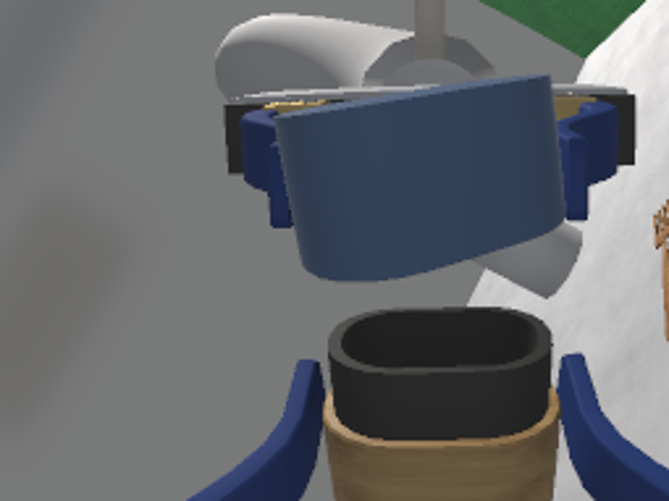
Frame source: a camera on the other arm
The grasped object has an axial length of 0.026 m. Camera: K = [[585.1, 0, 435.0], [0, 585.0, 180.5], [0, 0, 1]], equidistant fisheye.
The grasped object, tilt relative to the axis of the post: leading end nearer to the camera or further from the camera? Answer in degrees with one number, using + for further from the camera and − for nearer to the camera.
0
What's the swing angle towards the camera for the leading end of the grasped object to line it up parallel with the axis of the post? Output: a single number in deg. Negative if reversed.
0
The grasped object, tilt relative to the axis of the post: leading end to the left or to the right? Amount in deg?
Right, 7 deg
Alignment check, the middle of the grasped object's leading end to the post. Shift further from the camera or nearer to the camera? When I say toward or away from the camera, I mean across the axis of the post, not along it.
Further
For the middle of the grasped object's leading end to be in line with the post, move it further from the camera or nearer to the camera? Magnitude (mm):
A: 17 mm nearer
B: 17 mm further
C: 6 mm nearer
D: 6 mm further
D
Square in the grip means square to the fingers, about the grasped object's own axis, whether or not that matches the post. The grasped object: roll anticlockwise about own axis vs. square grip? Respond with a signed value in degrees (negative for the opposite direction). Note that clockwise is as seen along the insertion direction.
26
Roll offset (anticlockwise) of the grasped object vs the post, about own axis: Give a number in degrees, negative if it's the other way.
26
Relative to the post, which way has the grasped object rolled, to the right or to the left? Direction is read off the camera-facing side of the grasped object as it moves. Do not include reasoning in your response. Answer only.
Right
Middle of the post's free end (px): (439, 336)
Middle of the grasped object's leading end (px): (435, 235)
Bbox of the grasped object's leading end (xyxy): [301, 200, 565, 282]
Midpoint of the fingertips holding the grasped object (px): (427, 186)
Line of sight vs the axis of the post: 64 deg
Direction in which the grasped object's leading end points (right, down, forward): [0.14, 0.97, 0.19]
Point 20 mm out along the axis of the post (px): (437, 242)
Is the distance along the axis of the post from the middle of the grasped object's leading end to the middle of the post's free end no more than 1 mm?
No
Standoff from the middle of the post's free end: 23 mm
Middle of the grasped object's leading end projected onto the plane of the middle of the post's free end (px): (438, 349)
